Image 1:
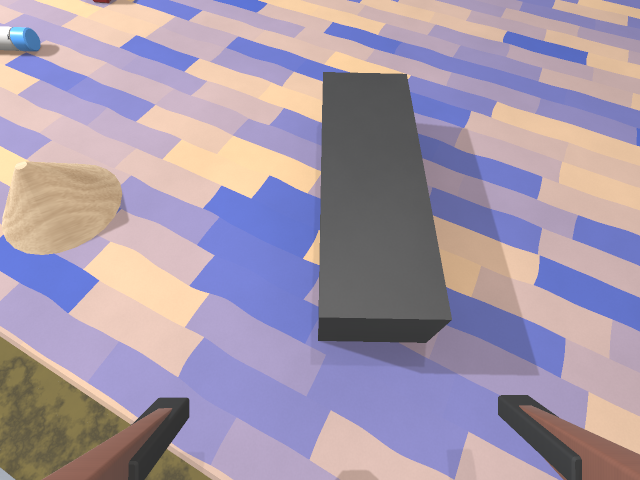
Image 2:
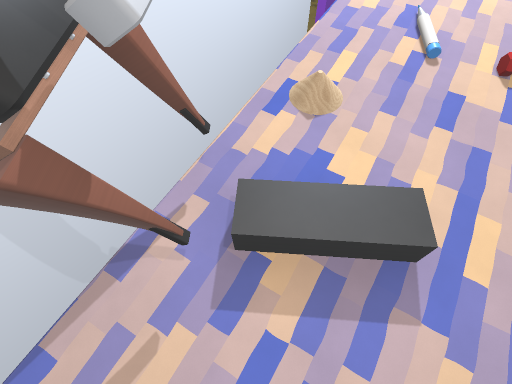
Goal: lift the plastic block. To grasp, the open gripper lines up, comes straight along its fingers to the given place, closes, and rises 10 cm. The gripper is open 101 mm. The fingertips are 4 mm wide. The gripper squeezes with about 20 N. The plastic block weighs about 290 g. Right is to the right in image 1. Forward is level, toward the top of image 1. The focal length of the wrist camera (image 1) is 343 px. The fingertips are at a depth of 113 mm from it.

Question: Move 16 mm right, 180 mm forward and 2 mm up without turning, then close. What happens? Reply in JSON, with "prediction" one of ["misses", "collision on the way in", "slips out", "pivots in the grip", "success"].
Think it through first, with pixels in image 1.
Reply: Open fingertips: [276, 68] and [446, 69]
Their height above the table: 50 mm
Way in: clear.
Between the pads: nothing. They close 13 mm short of it.
Answer: {"prediction": "misses"}

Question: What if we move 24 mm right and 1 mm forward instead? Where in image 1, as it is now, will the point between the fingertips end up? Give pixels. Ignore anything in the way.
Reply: [416, 402]

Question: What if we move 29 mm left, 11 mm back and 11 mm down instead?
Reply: [258, 444]
